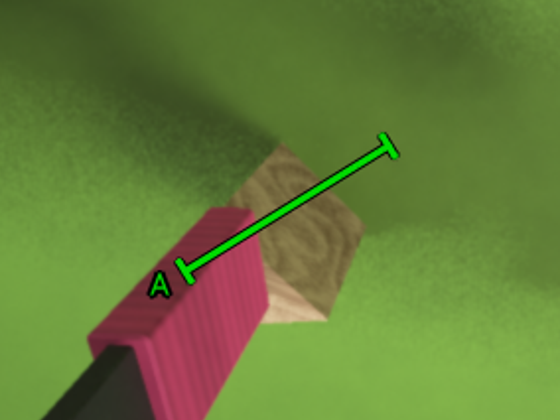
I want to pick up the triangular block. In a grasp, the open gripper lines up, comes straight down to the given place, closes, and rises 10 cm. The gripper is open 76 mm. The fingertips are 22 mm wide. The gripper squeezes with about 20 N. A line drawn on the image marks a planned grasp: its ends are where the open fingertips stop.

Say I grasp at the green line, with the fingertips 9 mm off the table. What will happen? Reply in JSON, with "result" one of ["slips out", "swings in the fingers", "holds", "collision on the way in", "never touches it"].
{"result": "holds"}
